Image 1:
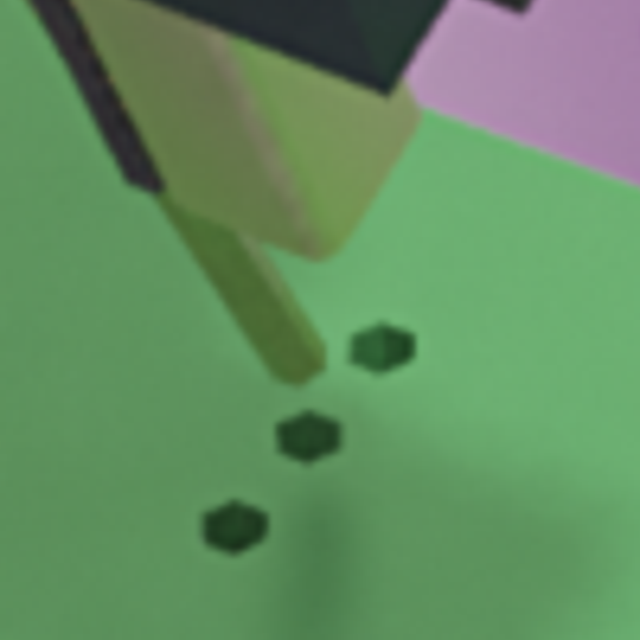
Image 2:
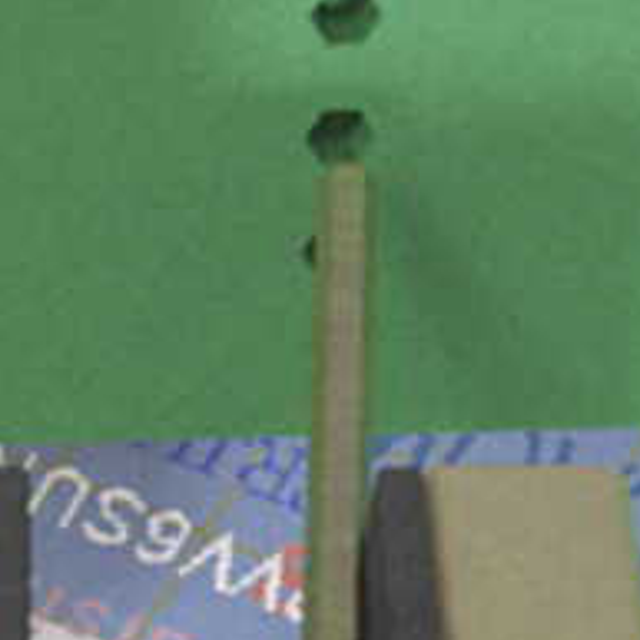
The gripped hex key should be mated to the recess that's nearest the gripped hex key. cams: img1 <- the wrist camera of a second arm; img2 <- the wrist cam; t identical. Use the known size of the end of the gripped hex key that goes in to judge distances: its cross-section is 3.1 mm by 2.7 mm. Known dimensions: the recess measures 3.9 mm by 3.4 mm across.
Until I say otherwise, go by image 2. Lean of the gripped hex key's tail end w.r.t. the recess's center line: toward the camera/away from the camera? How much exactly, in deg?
away, 17°
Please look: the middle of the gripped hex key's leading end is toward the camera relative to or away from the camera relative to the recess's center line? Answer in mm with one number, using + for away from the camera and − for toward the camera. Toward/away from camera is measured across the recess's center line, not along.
0
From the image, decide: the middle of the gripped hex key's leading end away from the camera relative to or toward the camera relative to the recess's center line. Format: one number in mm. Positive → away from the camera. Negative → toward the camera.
0
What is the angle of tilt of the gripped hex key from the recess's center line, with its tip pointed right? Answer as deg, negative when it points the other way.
10
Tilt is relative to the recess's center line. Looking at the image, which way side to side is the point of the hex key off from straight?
Right
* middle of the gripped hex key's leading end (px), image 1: x=300, y=363
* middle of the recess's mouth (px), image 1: x=308, y=437
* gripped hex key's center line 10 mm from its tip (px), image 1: x=232, y=258
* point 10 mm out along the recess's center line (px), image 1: x=294, y=291
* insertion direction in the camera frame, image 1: [0.06, 0.61, 0.79]
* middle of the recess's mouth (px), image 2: x=340, y=137
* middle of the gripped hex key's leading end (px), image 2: x=347, y=179
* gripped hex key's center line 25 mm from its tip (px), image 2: x=336, y=580
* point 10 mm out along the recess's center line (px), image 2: x=360, y=228
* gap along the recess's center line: 5 mm
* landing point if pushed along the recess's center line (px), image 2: x=337, y=135
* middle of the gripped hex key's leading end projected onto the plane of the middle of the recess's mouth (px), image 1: x=307, y=434
